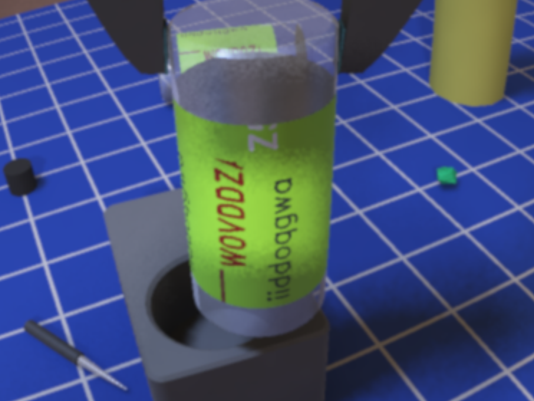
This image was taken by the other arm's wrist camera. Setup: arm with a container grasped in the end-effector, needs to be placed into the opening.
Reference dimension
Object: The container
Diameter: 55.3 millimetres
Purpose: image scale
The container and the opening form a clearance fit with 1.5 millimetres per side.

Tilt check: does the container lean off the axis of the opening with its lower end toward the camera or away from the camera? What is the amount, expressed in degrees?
Toward, 2°

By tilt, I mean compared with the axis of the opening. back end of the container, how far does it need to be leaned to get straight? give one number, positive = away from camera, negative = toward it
-2°

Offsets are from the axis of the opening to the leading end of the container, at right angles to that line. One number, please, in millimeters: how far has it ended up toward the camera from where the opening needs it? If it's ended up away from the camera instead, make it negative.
+8.8 mm

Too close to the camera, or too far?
Too close.

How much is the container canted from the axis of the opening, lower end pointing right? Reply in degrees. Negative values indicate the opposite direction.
-1
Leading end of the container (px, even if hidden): (259, 291)
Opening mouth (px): (214, 295)
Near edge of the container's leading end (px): (265, 336)
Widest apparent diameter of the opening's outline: 131 px
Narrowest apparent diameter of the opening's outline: 95 px
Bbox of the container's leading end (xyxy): [199, 251, 320, 336]
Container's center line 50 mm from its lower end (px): (257, 195)
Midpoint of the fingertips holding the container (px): (252, 68)
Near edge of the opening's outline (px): (217, 346)
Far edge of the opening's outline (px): (212, 250)
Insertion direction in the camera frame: [0.08, 0.78, 0.62]
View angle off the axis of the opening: 44°
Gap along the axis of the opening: 9.4 mm
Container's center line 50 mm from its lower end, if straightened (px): (254, 197)
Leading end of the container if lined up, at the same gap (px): (213, 280)
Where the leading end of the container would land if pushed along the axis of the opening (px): (260, 306)
